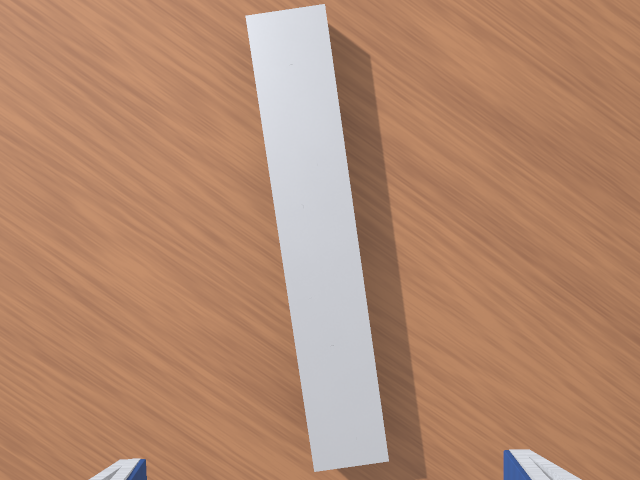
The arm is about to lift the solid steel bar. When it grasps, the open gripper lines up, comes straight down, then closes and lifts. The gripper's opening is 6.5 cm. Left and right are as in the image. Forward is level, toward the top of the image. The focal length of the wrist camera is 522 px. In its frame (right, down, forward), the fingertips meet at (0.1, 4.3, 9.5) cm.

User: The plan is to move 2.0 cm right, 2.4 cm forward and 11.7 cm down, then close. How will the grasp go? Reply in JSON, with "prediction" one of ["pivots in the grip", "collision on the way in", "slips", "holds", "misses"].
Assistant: {"prediction": "collision on the way in"}

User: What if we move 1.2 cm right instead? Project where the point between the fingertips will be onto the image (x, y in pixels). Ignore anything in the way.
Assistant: (388, 477)
